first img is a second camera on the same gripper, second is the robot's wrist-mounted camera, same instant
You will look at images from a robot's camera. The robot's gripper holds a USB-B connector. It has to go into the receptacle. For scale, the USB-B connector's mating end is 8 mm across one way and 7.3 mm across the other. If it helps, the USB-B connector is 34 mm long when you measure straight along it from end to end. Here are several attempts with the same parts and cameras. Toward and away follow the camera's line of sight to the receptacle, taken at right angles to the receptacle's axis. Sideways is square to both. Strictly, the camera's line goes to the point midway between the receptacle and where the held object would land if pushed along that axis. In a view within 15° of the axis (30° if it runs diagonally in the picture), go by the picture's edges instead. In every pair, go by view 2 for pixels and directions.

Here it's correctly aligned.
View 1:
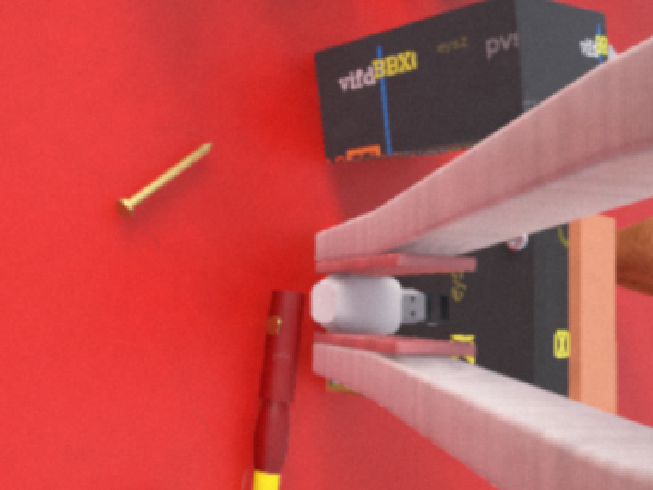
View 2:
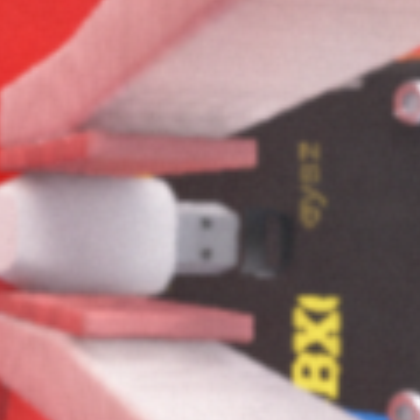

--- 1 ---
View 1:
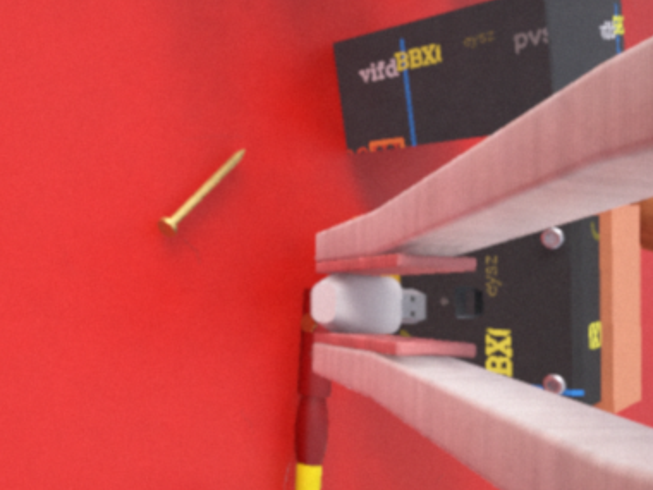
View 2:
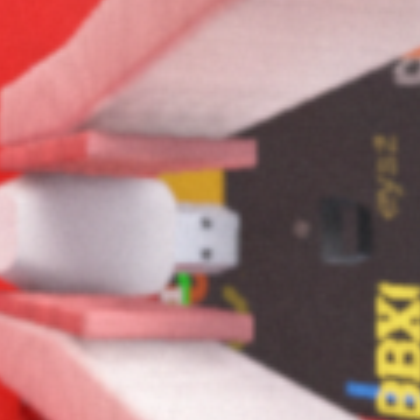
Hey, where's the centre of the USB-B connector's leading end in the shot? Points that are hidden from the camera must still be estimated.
(214, 239)
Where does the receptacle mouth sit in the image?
(346, 230)
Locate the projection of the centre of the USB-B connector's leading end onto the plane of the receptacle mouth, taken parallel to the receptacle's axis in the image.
(320, 227)

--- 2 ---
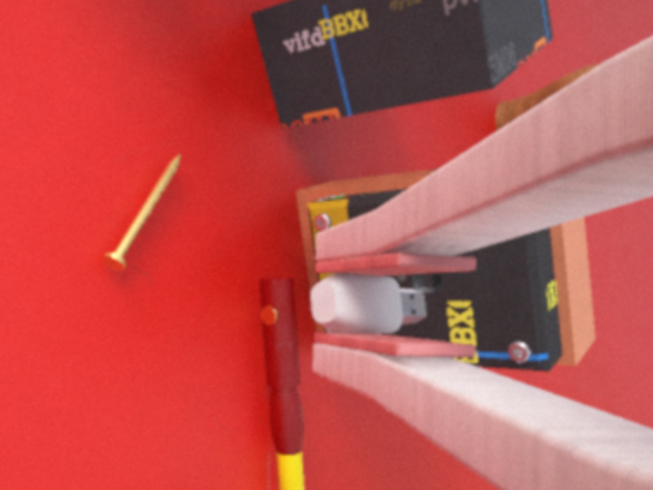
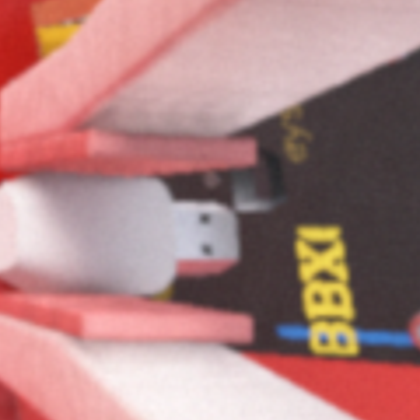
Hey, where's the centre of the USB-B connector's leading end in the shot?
(214, 239)
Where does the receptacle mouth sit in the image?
(257, 178)
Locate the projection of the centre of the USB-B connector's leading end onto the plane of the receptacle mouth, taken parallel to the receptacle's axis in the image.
(270, 211)

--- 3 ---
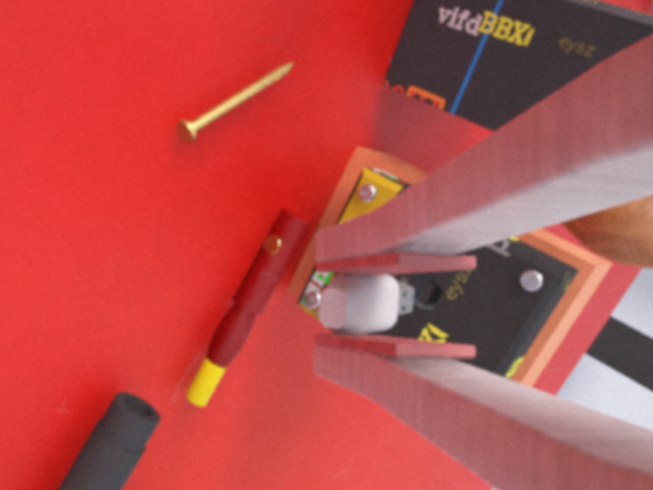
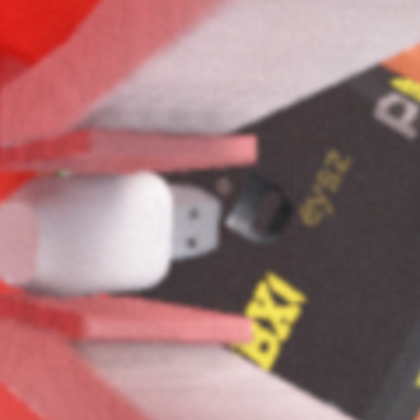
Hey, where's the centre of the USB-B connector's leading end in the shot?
(192, 221)
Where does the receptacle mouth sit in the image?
(262, 212)
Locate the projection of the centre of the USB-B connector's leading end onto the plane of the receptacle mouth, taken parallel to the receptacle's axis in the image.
(263, 212)

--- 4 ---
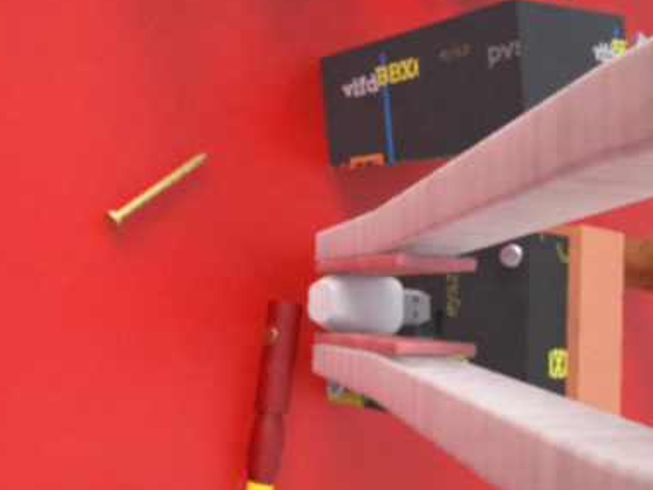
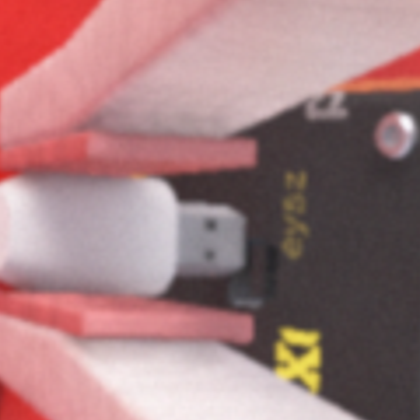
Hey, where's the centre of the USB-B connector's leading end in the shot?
(221, 240)
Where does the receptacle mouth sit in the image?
(253, 271)
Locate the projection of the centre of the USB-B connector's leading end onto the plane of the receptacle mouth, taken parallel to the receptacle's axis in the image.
(259, 242)
